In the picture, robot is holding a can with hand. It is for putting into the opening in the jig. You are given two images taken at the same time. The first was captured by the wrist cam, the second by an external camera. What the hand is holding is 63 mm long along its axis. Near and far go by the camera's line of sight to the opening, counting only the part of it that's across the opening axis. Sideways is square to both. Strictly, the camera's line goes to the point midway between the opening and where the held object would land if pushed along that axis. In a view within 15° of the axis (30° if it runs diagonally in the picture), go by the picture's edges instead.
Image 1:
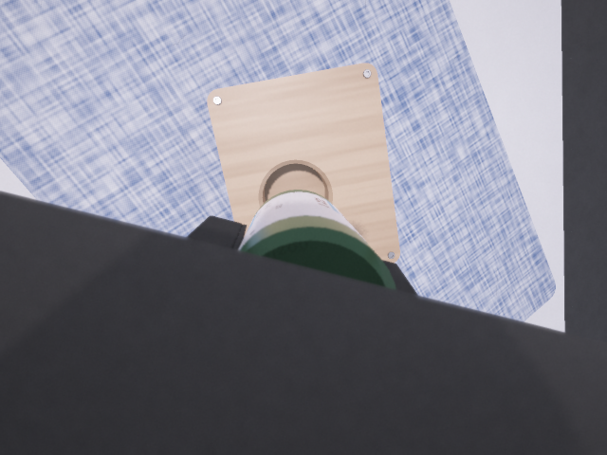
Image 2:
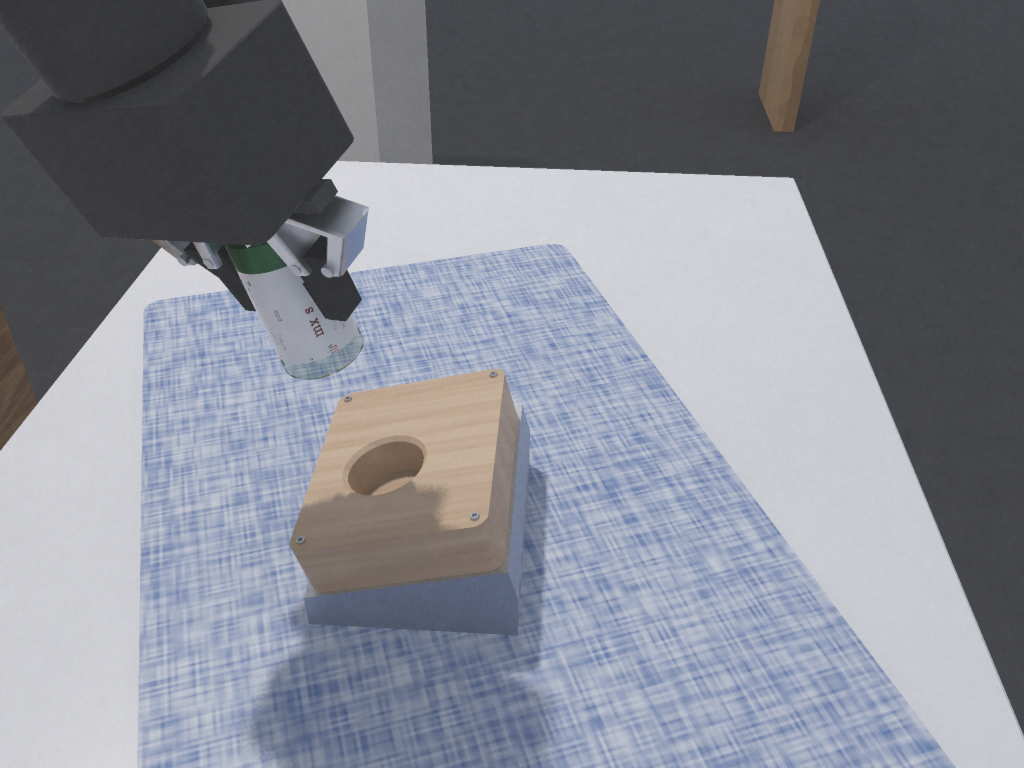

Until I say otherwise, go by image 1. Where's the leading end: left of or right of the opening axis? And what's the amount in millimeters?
Left, 1.5 mm
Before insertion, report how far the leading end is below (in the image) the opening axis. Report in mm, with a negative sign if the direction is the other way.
5.1
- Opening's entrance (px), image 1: (295, 197)
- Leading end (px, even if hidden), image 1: (297, 236)
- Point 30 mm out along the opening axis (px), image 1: (298, 206)
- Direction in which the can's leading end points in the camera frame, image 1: [-0.06, -0.20, 0.98]
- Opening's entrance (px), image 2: (384, 464)
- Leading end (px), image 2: (325, 357)
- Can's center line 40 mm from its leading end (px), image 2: (288, 273)
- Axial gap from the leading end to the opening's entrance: 64.3 mm
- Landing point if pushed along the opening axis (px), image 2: (377, 472)
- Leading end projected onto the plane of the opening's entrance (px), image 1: (293, 207)
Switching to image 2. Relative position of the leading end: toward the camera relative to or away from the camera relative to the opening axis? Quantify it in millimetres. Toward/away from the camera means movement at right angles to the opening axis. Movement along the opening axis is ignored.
Toward, 3.3 mm
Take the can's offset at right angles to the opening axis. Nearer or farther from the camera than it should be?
nearer
